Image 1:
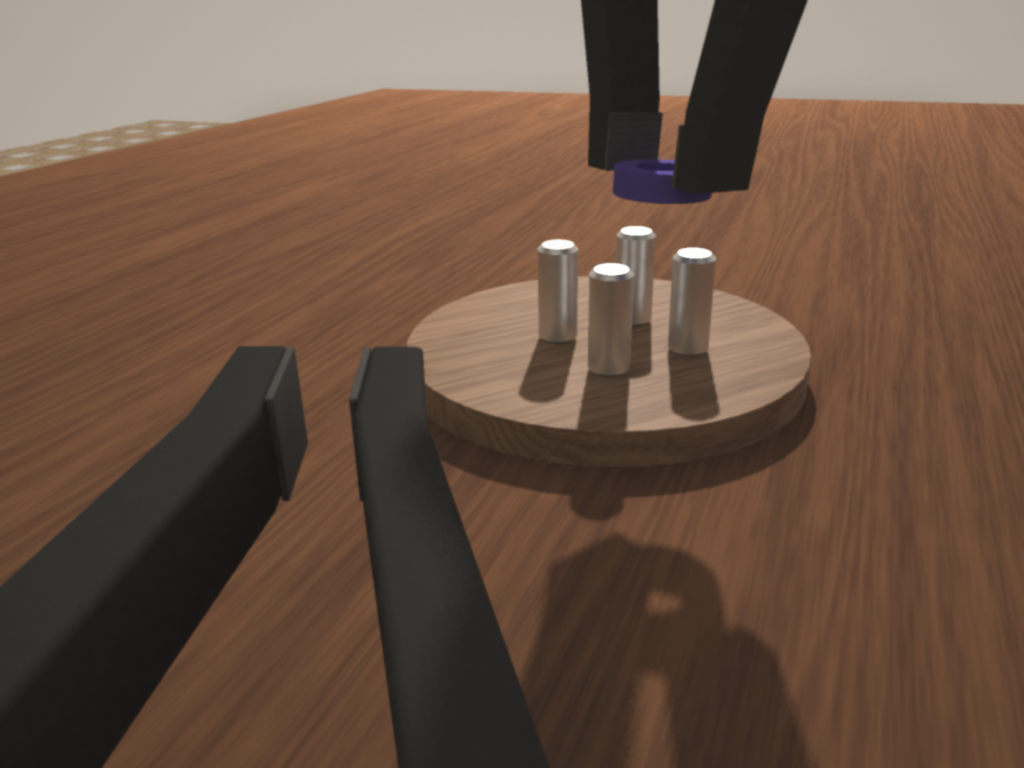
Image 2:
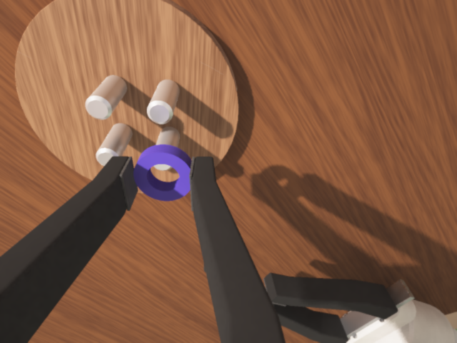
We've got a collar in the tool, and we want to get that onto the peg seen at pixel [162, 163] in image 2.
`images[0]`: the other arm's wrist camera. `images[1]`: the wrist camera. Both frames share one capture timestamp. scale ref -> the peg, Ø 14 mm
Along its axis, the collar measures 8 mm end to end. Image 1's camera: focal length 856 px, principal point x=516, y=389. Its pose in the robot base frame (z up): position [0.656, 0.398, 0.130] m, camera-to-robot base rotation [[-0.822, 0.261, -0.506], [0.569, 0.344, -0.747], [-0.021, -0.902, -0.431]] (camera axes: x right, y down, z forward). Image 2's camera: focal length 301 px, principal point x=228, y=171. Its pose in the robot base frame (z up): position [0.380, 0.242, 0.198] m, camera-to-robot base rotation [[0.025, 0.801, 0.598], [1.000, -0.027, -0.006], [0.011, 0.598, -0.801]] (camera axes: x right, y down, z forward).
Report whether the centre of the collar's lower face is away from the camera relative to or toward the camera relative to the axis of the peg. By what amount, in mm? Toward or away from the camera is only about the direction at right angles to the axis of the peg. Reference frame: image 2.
toward, 14 mm
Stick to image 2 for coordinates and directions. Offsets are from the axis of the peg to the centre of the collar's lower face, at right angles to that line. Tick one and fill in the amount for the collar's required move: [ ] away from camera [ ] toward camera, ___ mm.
Away from camera, 14 mm
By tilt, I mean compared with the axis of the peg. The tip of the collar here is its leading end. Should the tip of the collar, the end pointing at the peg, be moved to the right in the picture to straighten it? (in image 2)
No
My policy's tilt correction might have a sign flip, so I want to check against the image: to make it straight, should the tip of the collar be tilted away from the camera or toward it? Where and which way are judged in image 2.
The tip should be tilted toward the camera.
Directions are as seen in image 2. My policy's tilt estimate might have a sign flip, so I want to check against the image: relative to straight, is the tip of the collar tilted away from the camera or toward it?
The tip is tilted away from the camera.
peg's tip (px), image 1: x=611, y=269
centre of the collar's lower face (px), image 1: x=661, y=194
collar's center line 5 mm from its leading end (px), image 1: x=662, y=178
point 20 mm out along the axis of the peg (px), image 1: x=613, y=205
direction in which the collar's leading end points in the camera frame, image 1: [-0.02, 0.92, 0.39]
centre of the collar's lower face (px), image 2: x=166, y=169
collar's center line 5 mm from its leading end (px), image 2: x=164, y=174
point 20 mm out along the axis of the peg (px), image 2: x=156, y=183
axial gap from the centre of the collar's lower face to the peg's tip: 23 mm
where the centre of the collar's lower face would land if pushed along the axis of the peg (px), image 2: x=172, y=145
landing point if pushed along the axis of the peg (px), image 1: x=657, y=267
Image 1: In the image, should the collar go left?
Yes
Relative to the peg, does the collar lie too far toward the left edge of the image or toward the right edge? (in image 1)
It lies too far toward the right edge.
